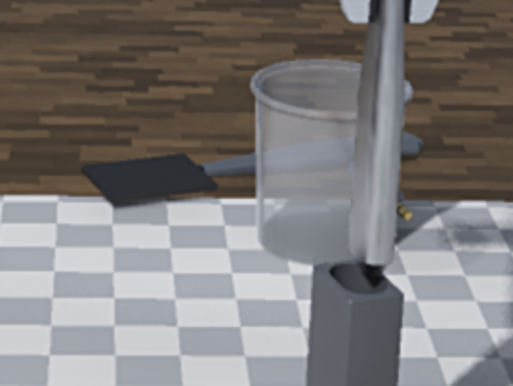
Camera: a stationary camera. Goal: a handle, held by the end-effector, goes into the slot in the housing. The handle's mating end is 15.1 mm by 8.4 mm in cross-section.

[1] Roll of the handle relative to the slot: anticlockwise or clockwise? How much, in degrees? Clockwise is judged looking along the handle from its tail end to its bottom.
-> 4° clockwise
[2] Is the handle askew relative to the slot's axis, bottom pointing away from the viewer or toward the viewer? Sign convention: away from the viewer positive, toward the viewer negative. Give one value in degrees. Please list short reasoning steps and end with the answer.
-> If it were straight, the handle would be seen about 66° from end-on
It's seen about 66° from end-on
Its tail end leans 66 - 66 = 0°
Answer: 0
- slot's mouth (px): (357, 278)
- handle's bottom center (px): (369, 267)
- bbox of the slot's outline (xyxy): [329, 263, 387, 294]
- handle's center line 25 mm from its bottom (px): (376, 170)
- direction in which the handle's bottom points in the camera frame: [-0.04, 0.96, 0.26]
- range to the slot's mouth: 46.2 cm
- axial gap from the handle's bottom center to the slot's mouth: 1.7 mm
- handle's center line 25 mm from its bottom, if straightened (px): (376, 170)
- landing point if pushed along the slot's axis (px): (369, 273)
